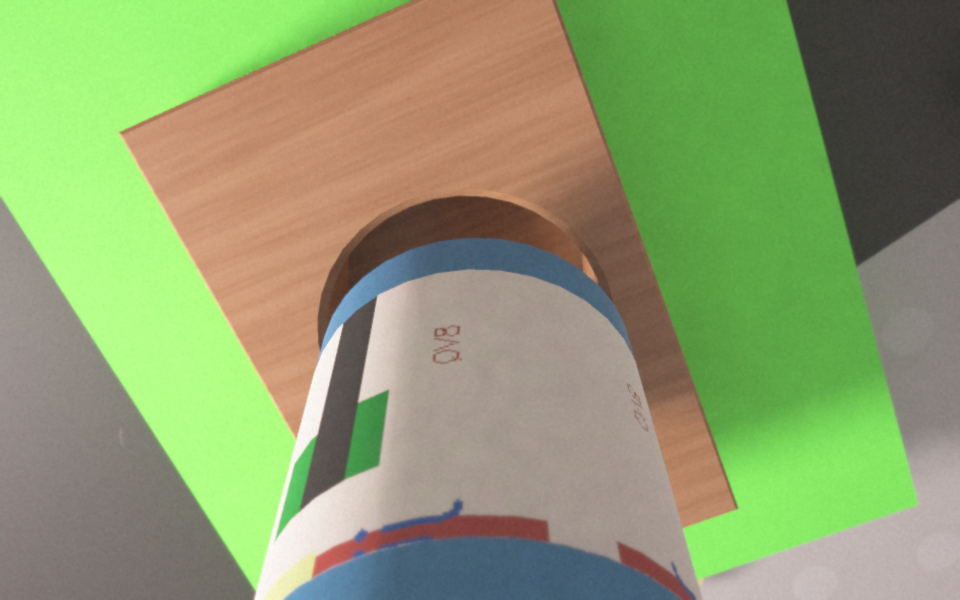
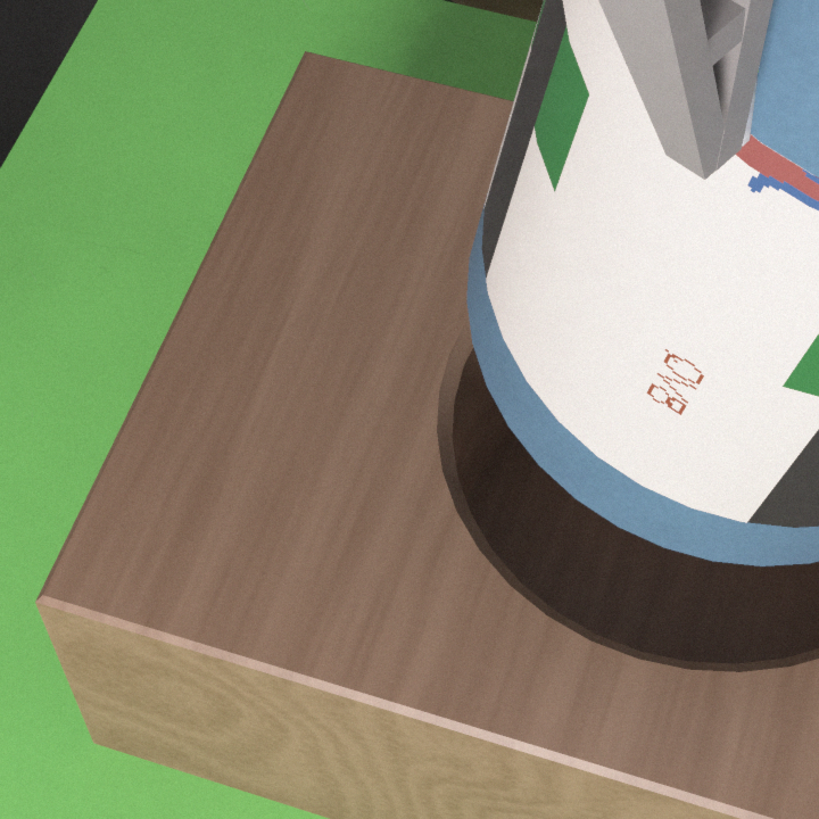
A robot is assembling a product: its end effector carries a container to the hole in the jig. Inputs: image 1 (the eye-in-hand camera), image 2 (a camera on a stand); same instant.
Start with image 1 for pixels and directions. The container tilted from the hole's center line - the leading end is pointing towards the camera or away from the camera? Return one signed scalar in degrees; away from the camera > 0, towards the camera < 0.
-11
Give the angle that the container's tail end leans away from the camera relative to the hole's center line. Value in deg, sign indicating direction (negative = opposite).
11
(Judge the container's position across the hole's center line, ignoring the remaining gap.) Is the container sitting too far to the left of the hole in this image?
No
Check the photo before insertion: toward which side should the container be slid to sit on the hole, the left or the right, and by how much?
The left, 2.0 mm
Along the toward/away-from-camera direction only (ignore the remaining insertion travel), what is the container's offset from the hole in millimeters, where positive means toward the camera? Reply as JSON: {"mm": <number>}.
{"mm": 0.9}
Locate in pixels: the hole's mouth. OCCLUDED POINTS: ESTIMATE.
(466, 334)
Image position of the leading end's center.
(476, 369)
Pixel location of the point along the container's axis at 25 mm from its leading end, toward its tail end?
(477, 449)
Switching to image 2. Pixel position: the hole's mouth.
(707, 422)
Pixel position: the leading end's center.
(730, 317)
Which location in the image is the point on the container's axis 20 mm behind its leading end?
(779, 234)
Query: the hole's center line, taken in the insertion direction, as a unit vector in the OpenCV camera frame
[0.02, 0.54, 0.84]
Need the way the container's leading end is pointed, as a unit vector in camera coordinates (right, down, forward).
[-0.12, 0.42, 0.90]
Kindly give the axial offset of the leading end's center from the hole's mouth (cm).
2.06
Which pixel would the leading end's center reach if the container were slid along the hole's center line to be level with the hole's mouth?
(710, 409)
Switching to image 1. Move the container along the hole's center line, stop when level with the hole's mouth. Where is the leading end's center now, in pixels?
(475, 330)
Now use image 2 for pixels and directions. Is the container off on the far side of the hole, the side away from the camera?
Yes
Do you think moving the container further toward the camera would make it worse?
No
